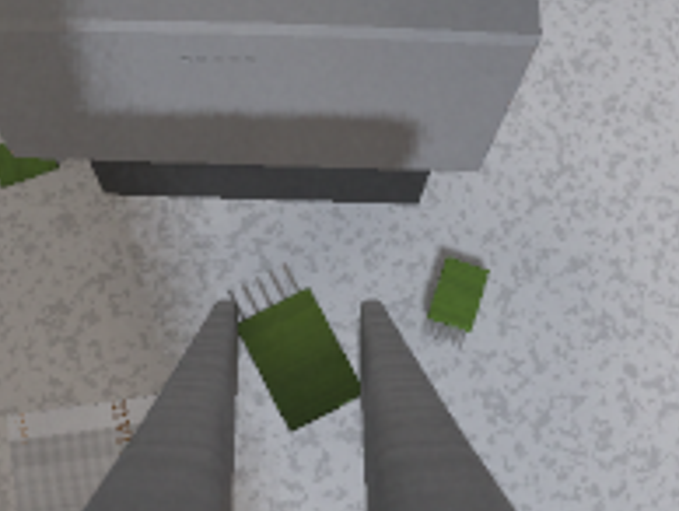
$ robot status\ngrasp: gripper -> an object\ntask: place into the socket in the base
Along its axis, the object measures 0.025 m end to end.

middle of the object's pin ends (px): (256, 277)
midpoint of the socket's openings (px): (218, 59)
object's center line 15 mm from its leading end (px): (298, 356)
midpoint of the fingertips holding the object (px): (298, 322)
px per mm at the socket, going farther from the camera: 3.3
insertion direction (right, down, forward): [0.01, -0.91, 0.41]
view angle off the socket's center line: 59.8 degrees
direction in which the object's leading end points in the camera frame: [-0.46, -0.83, 0.31]
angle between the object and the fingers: 41.6 degrees
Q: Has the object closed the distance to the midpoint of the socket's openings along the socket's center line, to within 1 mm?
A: no
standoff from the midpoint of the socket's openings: 26.8 mm
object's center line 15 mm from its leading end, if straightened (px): (253, 365)
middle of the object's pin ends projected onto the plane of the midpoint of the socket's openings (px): (263, 133)
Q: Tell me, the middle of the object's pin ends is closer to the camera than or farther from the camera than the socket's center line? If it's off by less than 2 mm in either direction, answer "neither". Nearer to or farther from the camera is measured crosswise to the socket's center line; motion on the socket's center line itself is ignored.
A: farther
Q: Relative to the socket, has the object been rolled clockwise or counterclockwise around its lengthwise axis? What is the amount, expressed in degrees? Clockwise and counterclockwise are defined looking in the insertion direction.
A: 1.0 degrees counterclockwise
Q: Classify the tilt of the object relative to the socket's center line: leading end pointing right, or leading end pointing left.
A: left
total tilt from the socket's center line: 28.7 degrees
